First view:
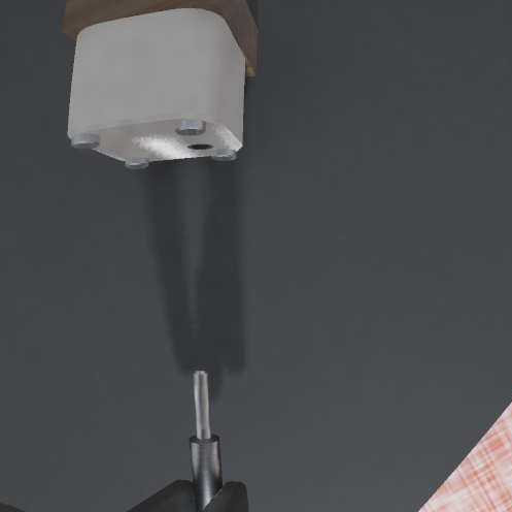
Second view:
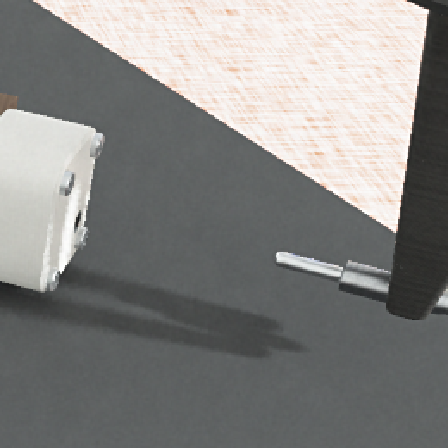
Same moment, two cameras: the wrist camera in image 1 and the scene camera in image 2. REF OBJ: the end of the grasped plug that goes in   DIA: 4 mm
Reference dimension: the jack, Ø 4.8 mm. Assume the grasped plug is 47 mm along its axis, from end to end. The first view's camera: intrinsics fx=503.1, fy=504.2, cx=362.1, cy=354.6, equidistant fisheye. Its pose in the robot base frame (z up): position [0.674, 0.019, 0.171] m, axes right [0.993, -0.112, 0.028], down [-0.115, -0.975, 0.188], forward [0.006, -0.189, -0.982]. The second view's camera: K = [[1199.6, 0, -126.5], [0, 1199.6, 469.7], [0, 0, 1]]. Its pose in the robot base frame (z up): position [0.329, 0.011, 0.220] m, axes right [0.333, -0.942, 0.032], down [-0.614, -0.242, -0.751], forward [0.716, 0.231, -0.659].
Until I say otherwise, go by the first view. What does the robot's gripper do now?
Shift the grasped plug 0.1 cm to the right and 0.4 cm away from the viewer. Then push it straight in.
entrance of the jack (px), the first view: (200, 146)
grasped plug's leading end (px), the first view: (200, 370)
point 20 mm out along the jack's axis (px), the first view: (199, 224)
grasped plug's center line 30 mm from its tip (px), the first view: (207, 480)
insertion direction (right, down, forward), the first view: [0.00, -0.98, -0.19]
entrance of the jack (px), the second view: (77, 221)
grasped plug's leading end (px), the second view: (275, 257)
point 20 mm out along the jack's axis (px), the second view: (144, 238)
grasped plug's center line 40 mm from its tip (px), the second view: (429, 298)
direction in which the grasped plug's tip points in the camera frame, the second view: [-0.89, -0.32, 0.33]
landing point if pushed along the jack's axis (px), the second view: (79, 208)
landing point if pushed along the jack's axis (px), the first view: (196, 143)
